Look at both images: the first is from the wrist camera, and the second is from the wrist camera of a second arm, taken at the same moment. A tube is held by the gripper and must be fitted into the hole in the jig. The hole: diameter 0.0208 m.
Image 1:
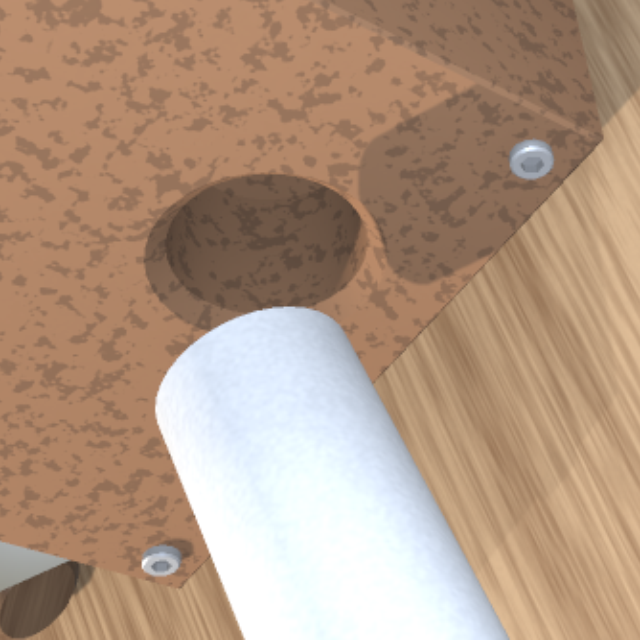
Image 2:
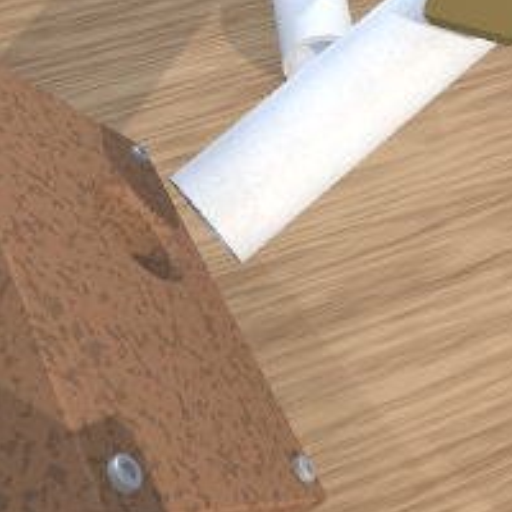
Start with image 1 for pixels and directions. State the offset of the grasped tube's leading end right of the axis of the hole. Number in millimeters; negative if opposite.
-1

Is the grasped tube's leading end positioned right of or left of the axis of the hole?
left

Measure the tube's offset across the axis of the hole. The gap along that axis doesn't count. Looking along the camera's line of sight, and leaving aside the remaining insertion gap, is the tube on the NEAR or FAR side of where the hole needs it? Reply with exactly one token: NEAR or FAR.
FAR

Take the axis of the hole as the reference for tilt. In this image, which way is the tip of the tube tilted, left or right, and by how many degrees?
Left, 19.2 degrees

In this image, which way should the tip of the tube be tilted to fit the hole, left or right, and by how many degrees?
Right, 19.2 degrees
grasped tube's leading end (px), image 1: (255, 382)
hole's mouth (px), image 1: (267, 260)
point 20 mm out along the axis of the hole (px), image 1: (265, 409)
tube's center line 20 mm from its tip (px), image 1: (324, 530)
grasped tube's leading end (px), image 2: (205, 221)
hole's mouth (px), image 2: (140, 228)
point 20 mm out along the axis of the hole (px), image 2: (221, 161)
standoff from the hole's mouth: 11 mm
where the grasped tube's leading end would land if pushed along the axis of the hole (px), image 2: (161, 257)
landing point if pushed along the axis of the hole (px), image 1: (257, 303)
